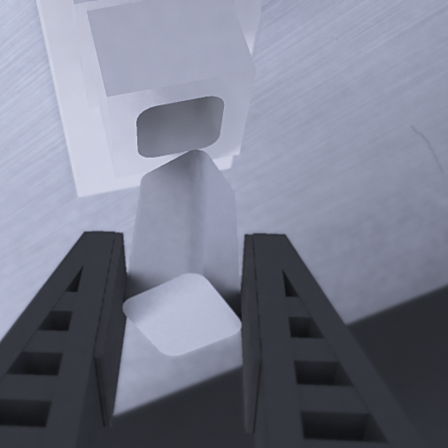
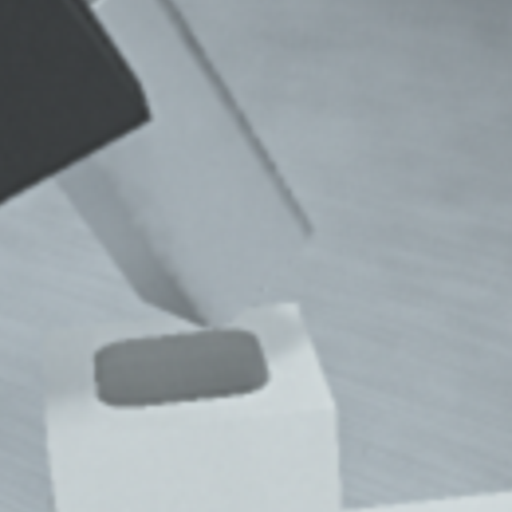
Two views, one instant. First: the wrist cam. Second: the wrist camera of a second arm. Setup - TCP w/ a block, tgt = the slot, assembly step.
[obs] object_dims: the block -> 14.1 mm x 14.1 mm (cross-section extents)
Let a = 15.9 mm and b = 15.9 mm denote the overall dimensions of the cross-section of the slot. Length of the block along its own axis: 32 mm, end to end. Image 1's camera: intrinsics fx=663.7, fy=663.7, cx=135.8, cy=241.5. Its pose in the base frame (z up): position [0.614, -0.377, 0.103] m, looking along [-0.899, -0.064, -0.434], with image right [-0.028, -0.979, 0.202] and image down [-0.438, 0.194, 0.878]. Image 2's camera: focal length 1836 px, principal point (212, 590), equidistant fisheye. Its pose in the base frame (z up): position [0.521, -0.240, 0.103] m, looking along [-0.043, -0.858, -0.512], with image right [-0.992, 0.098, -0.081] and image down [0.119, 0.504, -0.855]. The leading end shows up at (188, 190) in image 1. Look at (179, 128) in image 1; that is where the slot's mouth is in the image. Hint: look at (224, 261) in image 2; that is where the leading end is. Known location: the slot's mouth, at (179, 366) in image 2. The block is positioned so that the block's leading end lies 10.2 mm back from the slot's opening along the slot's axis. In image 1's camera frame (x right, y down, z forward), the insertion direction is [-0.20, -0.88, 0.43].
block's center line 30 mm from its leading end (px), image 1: (182, 307)
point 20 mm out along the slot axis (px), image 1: (207, 223)
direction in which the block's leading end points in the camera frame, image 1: [0.09, -0.64, 0.77]
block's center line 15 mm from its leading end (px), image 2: (145, 143)
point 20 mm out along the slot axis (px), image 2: (159, 162)
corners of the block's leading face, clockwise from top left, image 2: (227, 192), (324, 225), (221, 336), (128, 295)
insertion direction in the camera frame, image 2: [0.08, 0.86, 0.51]
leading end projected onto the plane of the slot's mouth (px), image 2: (233, 363)
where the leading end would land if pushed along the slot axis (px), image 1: (175, 144)

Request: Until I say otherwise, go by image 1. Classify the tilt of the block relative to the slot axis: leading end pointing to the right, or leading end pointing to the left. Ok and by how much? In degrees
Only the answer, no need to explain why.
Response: right, 10.2°

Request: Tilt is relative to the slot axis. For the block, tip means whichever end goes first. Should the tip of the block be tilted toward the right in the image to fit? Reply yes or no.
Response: no

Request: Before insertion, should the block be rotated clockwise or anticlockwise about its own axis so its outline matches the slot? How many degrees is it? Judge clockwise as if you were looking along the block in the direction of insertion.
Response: clockwise, 31.6°

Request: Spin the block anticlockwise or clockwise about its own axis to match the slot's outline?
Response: clockwise

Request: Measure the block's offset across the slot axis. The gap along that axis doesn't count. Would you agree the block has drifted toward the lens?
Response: No

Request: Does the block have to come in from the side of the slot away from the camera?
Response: Yes

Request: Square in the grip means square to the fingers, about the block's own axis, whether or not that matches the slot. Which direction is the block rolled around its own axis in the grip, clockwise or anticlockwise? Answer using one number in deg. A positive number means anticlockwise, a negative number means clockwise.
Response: +31.6

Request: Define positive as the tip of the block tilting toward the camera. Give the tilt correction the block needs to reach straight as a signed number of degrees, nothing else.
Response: 27.5

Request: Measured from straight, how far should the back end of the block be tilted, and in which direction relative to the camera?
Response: 27.5°, away from the camera

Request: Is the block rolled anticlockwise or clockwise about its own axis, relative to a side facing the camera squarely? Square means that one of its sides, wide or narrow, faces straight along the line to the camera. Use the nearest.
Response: anticlockwise
